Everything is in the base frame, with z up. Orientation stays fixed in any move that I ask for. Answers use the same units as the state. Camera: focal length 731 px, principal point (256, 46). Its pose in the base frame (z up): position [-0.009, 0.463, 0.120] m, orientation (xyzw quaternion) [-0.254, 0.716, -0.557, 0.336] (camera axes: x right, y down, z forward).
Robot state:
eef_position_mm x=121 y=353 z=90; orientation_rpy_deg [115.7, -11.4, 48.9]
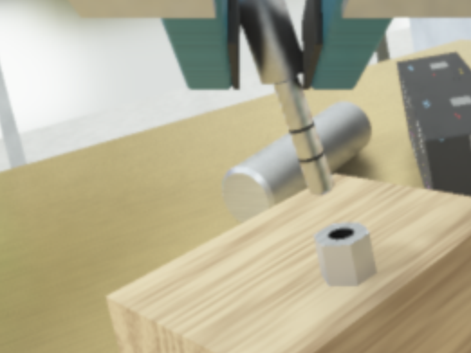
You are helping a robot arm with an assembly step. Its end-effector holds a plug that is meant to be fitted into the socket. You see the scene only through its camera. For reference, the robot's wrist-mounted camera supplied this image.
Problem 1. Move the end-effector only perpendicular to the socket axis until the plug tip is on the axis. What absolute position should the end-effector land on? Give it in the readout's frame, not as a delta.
x=118 y=353 z=90
